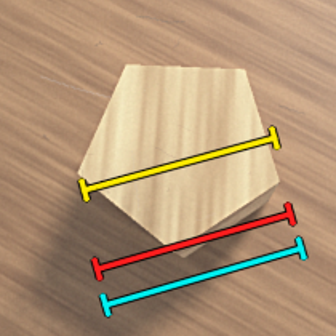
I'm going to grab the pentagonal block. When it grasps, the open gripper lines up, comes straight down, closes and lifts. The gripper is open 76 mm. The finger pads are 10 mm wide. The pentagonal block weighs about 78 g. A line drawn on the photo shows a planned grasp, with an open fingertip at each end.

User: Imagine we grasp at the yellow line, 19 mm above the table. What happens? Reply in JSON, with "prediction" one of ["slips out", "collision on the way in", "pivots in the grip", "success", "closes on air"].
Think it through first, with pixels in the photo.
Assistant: Open fingertips: [84, 190] and [274, 138]
Way in: clear.
The fingers overlap it by 25 mm from their tips.
Width at the pads: 64 mm
Once gripped, the pads press on it about 5° from head-on.
Weight: about 78 g
Center of mass: [185, 160], 4 mm horizontally from the middle of where it's gripped
The pads can hold that.
Answer: {"prediction": "success"}
